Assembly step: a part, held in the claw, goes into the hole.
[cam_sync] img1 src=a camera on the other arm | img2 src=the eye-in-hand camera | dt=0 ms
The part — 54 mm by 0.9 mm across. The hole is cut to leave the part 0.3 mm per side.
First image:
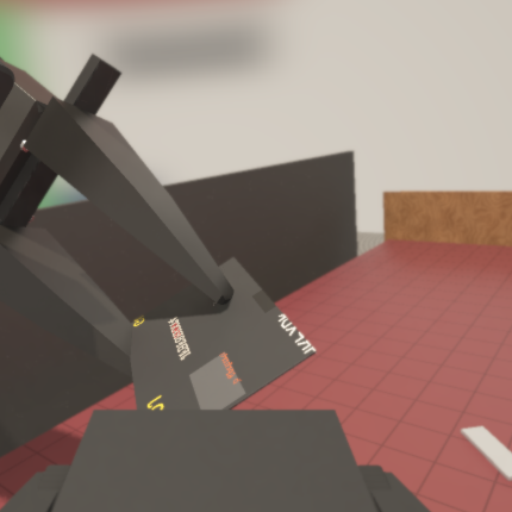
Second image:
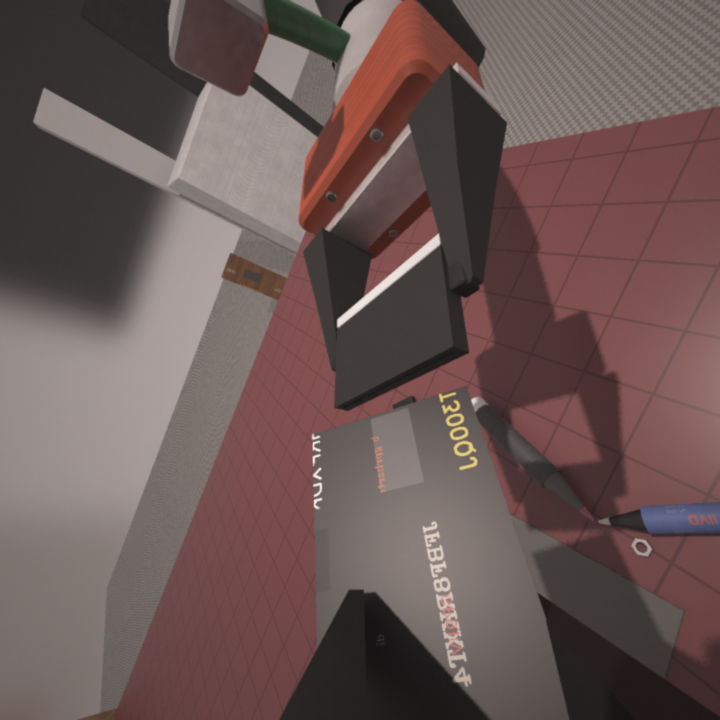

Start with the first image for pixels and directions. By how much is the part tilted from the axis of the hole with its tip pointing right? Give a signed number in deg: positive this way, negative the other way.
+13
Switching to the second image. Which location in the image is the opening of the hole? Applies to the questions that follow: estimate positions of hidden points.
(390, 385)
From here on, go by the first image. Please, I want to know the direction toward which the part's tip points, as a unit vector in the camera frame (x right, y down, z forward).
[0.22, 0.25, -0.94]
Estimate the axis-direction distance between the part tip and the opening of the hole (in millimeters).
8 mm
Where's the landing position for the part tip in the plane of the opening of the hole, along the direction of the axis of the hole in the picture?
(232, 425)
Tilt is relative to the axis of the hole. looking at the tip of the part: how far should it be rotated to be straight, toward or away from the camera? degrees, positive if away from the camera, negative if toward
-2°
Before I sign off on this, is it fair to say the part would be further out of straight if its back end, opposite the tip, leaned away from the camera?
No
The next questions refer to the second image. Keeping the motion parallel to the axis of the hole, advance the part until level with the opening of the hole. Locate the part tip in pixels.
(384, 390)
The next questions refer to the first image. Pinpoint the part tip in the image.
(231, 408)
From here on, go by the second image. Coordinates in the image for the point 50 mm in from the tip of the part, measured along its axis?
(415, 593)
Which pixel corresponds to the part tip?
(385, 411)
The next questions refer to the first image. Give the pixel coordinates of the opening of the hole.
(214, 420)
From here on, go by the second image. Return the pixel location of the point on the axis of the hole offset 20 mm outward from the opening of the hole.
(392, 446)
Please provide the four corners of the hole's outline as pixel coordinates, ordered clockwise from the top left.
(344, 406), (450, 353), (453, 355), (347, 407)
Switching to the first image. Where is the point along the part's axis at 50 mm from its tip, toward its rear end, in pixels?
(196, 328)
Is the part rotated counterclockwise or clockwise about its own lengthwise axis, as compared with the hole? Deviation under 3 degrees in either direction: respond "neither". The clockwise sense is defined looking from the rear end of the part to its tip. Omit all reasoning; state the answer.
clockwise
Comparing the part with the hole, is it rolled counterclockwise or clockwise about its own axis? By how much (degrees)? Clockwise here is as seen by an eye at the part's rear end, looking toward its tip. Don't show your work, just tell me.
clockwise, 31 degrees
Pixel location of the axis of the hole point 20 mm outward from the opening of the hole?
(214, 379)
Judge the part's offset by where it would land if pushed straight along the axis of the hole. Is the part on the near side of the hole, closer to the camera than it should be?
No
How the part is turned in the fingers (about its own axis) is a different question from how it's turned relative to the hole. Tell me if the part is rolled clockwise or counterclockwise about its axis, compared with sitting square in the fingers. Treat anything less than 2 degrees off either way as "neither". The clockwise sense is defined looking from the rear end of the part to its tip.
counterclockwise
